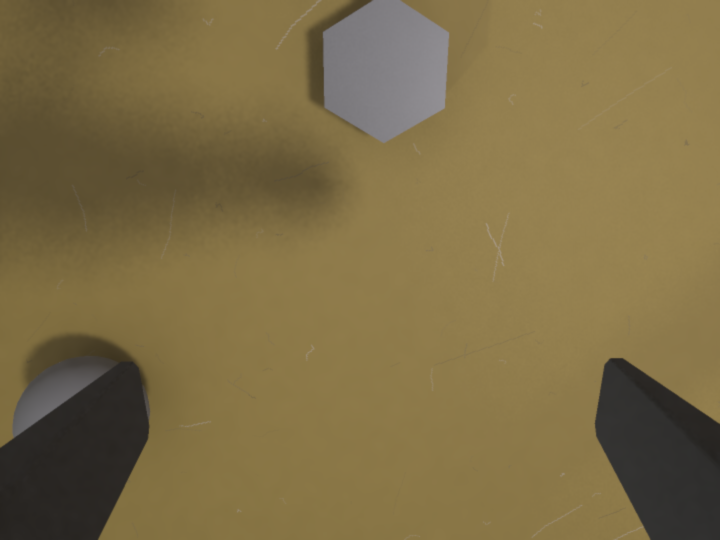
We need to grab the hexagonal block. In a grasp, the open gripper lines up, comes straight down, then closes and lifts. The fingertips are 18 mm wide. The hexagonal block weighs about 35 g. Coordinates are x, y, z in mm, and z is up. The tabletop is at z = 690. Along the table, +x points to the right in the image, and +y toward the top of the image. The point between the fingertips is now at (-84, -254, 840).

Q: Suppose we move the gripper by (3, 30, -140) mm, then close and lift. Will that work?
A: No

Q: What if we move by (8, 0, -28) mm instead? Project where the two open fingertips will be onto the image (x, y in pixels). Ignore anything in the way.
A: (218, 331) and (586, 328)

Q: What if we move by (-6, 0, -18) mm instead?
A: (146, 352) and (540, 349)

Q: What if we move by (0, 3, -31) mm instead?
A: (189, 315) and (551, 312)
